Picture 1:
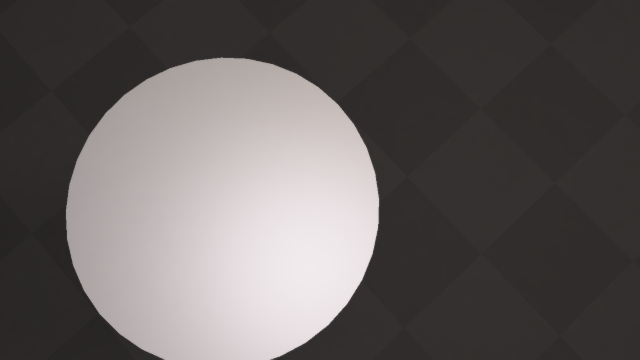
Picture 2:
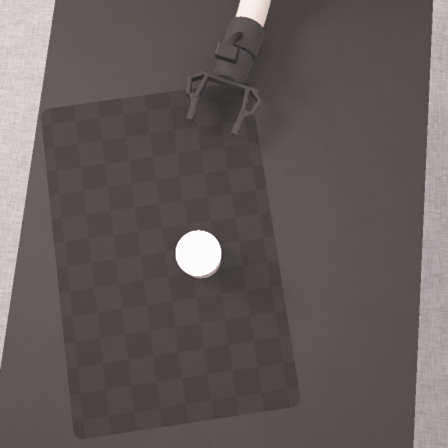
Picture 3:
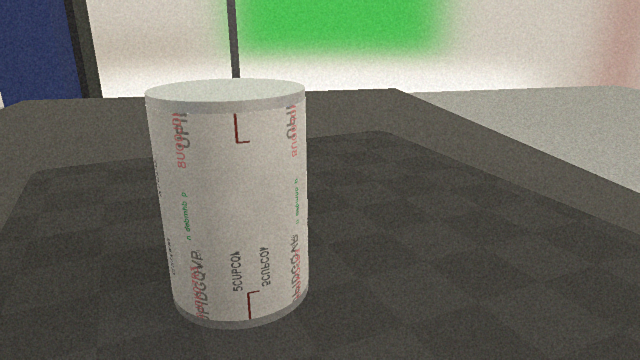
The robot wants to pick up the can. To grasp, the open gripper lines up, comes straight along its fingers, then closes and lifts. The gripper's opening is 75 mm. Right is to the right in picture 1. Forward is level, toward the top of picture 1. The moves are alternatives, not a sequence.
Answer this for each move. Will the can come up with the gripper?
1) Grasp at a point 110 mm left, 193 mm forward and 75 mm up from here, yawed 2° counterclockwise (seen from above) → No
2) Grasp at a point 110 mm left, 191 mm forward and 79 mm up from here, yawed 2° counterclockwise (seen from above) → No
